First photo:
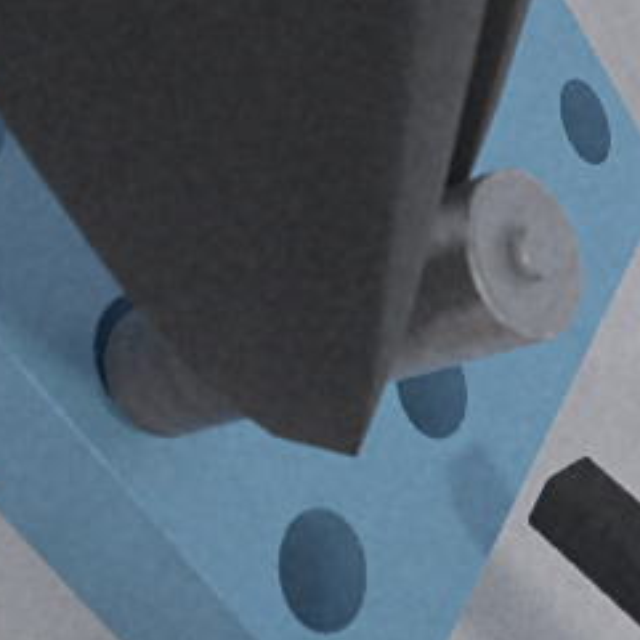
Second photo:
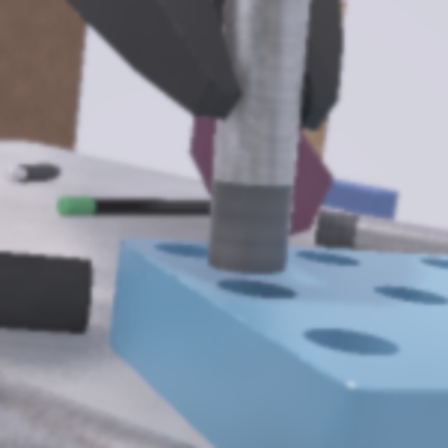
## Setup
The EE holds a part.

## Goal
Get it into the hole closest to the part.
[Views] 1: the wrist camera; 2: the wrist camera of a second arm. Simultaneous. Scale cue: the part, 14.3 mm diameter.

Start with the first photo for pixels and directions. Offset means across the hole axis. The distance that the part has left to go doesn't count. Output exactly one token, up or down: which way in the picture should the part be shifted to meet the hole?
up

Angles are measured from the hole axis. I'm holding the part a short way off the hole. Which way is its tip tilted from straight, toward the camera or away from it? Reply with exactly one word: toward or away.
away

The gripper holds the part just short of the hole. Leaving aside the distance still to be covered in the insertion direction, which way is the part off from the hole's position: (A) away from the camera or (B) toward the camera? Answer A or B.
B
